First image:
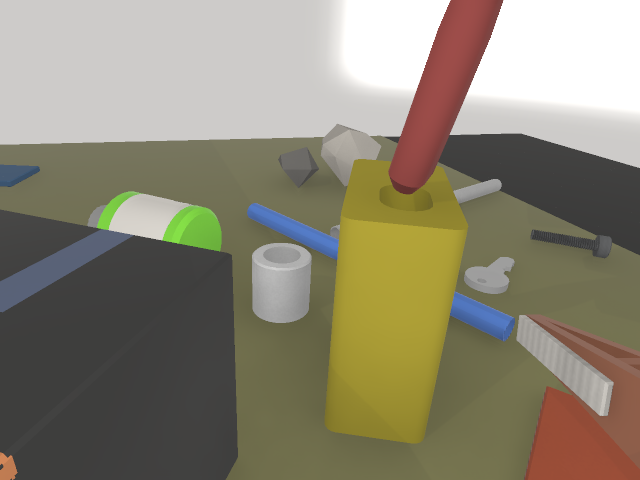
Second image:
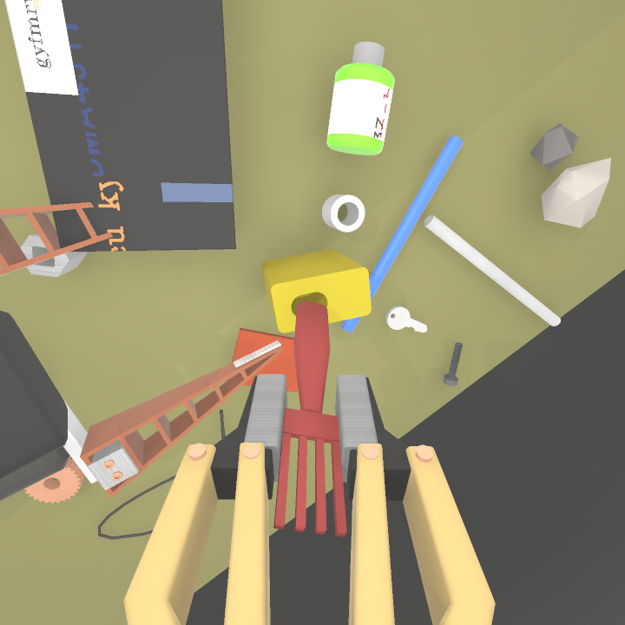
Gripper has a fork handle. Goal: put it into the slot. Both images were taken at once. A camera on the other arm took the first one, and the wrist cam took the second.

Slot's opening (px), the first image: (405, 196)
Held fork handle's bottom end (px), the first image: (406, 184)
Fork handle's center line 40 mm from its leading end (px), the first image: (472, 12)
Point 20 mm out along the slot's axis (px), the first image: (417, 115)
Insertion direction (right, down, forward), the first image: [-0.06, 0.91, 0.42]
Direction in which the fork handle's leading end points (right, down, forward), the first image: [-0.20, 0.75, 0.63]
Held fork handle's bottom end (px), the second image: (312, 306)
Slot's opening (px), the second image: (309, 305)
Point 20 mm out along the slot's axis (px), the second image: (318, 318)
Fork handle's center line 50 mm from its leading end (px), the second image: (311, 370)
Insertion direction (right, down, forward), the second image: [-0.22, -0.33, 0.92]
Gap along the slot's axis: 3.0 mm
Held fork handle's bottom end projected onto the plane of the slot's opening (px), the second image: (311, 304)
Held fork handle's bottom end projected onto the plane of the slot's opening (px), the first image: (404, 195)
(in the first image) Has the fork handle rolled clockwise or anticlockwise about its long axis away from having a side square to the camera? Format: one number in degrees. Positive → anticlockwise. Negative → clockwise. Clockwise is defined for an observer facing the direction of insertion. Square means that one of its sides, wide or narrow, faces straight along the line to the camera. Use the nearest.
-10
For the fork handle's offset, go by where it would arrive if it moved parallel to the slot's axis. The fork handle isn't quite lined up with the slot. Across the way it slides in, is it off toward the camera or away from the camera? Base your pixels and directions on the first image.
away
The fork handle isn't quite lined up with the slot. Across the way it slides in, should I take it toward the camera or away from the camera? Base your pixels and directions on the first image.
toward
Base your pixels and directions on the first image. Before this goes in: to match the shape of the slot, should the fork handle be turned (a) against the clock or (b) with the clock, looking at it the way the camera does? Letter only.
a
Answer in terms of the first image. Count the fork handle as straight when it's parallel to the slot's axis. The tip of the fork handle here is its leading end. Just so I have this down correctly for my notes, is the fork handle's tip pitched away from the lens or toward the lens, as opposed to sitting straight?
Away
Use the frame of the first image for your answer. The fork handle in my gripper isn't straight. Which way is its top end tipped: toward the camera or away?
Toward the camera.
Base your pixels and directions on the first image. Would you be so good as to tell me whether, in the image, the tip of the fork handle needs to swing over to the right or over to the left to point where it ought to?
It needs to swing 11° over to the right.
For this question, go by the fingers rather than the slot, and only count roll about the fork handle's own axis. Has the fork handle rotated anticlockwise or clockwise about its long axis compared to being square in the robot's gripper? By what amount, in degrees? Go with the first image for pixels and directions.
Clockwise, 12°
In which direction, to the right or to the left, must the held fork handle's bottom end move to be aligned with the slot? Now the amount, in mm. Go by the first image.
Right, 0.2 mm
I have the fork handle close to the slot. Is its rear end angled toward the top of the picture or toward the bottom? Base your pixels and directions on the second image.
Bottom
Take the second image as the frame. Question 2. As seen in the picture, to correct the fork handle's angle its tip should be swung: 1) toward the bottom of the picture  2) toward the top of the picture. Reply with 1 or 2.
1
